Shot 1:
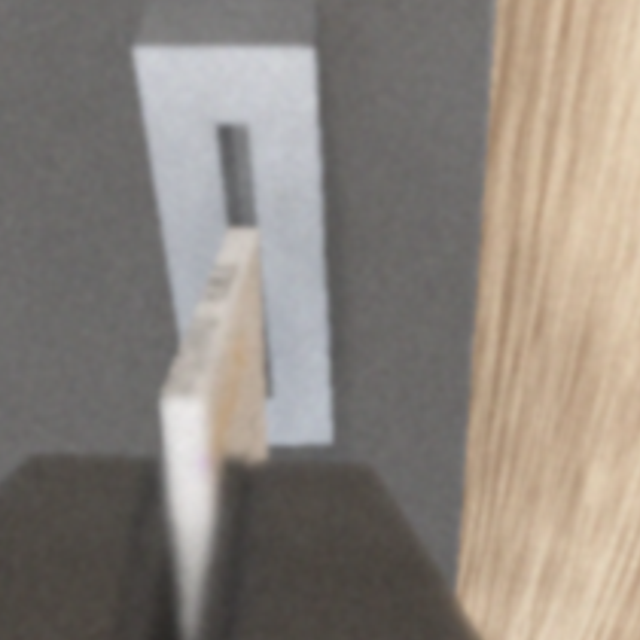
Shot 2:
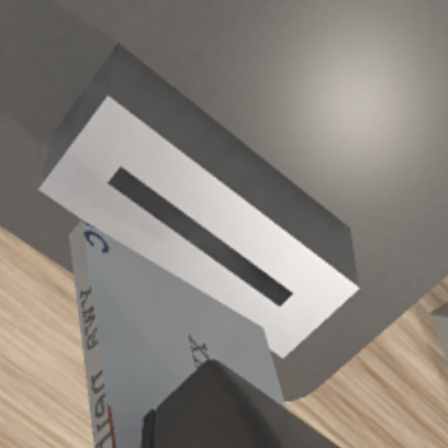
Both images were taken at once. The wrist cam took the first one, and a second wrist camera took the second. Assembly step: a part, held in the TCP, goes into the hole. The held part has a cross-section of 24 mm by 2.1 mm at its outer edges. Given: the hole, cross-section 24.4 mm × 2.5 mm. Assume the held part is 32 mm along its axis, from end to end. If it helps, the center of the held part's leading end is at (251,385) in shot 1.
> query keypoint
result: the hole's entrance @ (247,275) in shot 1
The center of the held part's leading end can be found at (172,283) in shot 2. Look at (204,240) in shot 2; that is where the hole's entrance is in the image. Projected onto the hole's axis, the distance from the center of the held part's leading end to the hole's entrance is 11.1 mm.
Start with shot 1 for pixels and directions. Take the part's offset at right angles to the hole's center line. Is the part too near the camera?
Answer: No
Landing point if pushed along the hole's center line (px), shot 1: (257,312)
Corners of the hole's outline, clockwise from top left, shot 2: (120,166), (294,293), (279,307), (107,183)
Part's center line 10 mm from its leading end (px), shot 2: (186,351)
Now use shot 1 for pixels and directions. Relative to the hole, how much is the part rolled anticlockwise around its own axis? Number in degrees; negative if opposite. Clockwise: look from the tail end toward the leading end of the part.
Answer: -2
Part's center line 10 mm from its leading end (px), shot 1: (239,438)
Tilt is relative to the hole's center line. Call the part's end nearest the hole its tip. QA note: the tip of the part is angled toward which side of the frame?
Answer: Right
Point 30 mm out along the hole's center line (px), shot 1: (226,504)
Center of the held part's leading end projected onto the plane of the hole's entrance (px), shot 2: (176,225)
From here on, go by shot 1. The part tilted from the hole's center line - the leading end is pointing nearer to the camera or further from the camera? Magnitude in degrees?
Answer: Further, 11°
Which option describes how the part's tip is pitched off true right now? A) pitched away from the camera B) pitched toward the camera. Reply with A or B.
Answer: A
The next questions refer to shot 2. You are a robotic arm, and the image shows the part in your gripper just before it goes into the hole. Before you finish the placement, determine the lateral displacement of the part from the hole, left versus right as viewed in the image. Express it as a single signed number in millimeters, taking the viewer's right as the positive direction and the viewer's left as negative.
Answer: -3 mm
